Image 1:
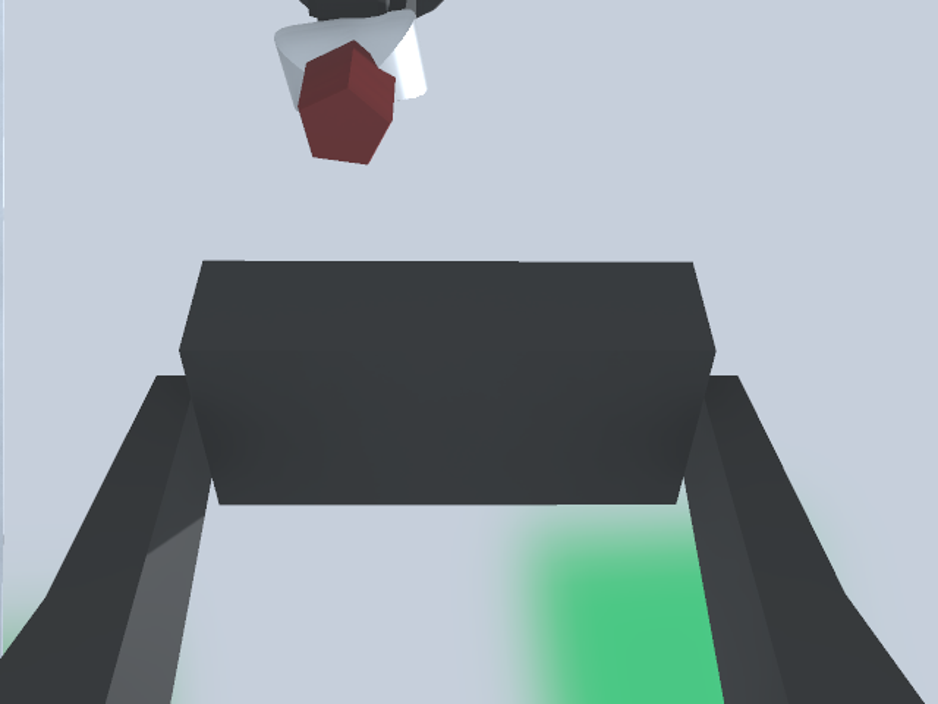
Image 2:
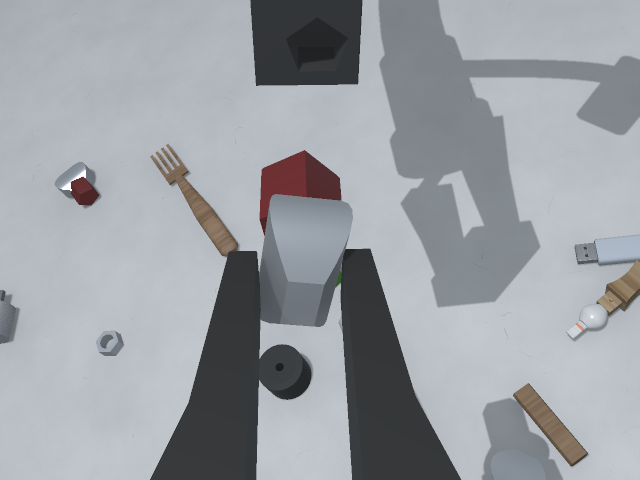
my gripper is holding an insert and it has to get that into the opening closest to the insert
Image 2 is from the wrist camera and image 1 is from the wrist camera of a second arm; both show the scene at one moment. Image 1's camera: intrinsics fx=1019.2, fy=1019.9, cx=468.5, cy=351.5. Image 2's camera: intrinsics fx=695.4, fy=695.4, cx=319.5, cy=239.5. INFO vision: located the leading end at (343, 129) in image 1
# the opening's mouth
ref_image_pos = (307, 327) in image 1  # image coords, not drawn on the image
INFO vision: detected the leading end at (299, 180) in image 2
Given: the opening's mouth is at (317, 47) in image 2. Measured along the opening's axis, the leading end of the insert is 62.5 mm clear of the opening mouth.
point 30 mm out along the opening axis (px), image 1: (325, 204)
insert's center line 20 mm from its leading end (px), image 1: (350, 76)
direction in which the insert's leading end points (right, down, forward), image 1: [0.01, 0.70, -0.71]
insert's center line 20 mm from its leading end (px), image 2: (300, 240)
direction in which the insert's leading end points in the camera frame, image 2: [-0.03, -0.70, 0.71]
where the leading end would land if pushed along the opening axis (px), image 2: (296, 47)
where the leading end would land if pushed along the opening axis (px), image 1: (312, 357)
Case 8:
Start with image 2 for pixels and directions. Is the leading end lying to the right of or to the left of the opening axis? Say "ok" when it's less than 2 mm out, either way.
left
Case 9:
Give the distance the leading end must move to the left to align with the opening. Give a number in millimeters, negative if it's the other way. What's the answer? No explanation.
-6.2
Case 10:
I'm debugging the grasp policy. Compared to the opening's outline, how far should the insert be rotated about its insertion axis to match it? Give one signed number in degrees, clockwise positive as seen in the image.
-9°
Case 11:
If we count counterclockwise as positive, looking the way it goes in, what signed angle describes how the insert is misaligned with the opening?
-9°
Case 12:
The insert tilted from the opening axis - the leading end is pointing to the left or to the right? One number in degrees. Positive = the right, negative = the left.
0
